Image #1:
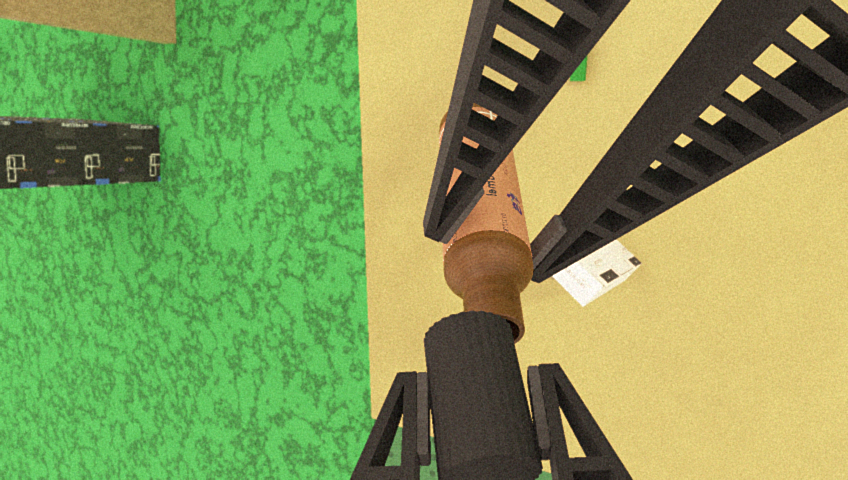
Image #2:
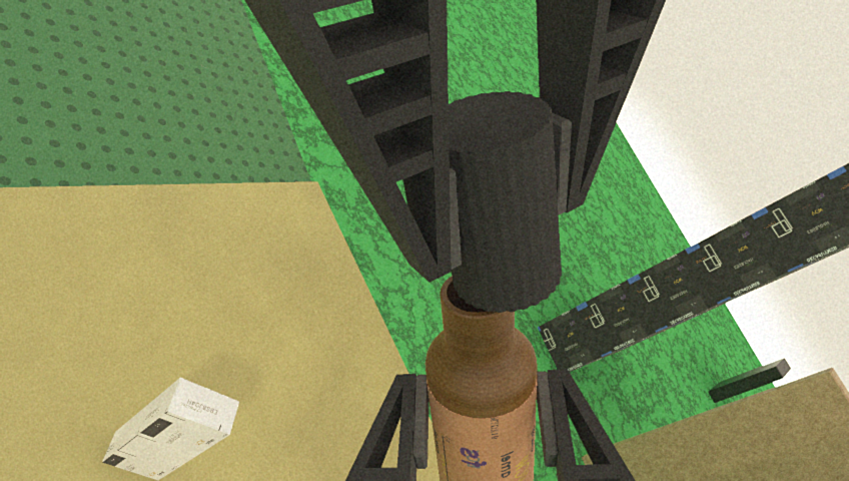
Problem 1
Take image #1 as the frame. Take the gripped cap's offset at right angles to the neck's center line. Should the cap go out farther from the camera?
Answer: Yes

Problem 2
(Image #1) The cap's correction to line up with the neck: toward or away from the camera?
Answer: Away

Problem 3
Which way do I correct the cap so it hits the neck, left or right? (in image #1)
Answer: right

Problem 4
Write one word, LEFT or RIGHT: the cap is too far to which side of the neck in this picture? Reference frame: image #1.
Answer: LEFT

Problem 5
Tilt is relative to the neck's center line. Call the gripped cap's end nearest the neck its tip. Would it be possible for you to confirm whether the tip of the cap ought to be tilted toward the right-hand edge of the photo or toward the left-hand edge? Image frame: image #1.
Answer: It ought to be tilted toward the right-hand edge.

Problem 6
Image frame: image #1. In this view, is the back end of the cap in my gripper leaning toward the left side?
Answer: No

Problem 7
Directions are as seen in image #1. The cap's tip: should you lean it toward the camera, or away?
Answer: away

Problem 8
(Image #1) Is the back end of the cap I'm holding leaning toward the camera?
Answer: No.

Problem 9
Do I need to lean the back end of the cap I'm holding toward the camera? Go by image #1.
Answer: Yes.
